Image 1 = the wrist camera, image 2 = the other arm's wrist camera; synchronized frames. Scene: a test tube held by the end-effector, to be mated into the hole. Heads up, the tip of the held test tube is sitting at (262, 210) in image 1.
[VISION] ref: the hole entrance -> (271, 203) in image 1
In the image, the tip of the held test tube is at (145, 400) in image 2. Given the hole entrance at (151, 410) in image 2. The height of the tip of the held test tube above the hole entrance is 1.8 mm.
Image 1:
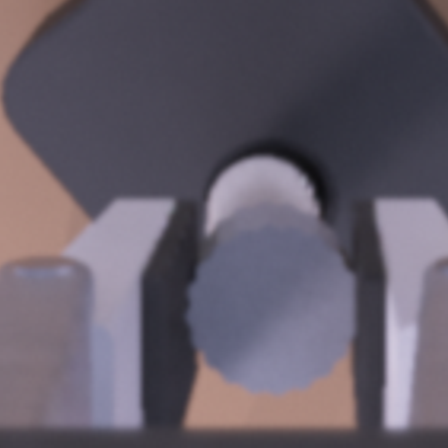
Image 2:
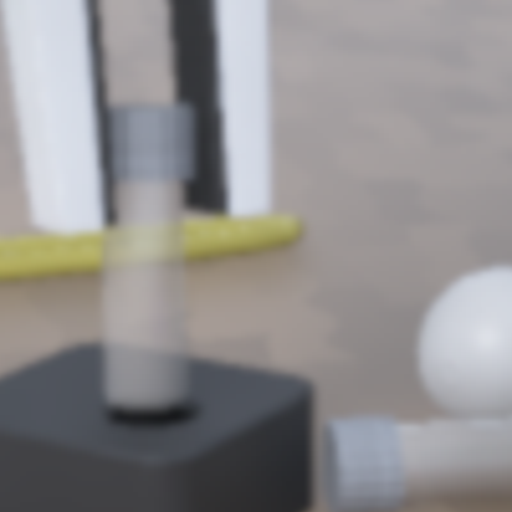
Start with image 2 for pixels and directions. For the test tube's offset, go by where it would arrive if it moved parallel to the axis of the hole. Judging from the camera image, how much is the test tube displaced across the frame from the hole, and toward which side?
1 mm toward the left

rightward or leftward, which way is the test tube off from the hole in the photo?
leftward

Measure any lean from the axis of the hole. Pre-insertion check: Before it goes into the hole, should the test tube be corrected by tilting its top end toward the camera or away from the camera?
Its top end should be tilted 8° toward the camera.

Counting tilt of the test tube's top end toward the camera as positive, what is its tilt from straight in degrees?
-8°
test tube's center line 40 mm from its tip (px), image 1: (272, 304)
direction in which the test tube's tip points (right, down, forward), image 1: [-0.06, -0.12, 0.99]
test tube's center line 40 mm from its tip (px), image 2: (142, 121)
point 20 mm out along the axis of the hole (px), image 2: (148, 278)
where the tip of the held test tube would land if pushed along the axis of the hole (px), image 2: (145, 411)
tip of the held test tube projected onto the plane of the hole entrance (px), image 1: (262, 204)

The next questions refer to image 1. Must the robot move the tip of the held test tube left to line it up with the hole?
no
